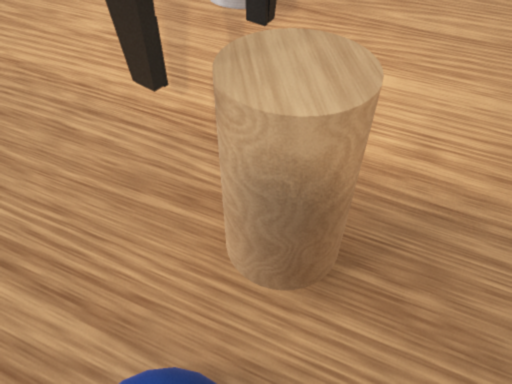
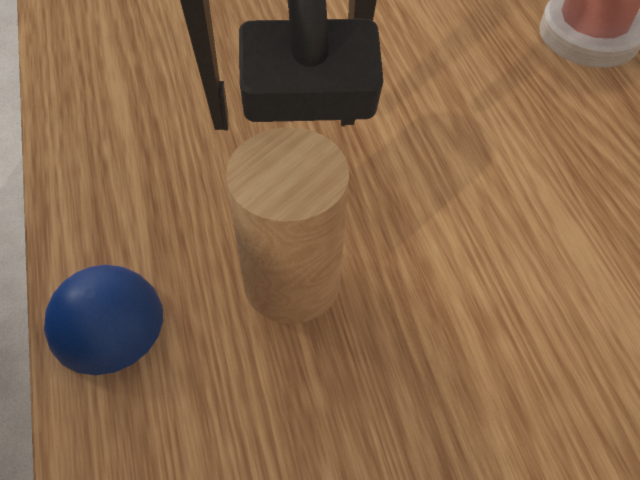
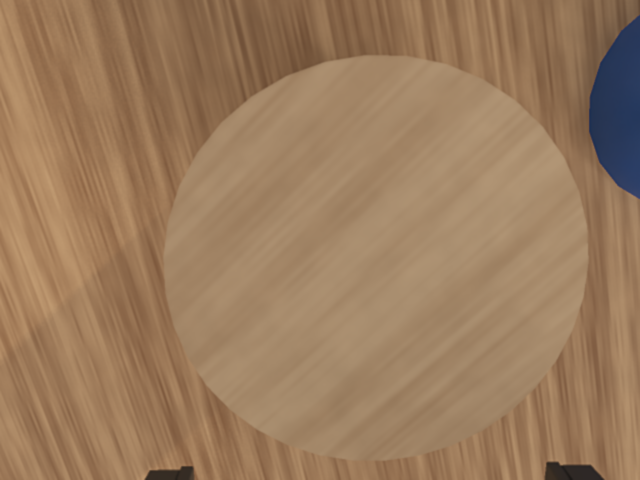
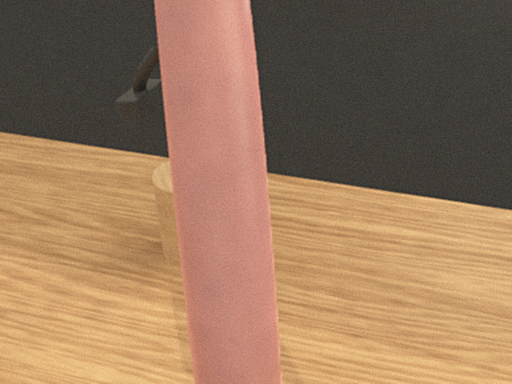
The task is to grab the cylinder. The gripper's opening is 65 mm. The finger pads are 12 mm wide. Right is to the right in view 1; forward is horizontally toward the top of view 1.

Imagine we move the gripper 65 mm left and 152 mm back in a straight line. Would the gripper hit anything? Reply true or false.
true
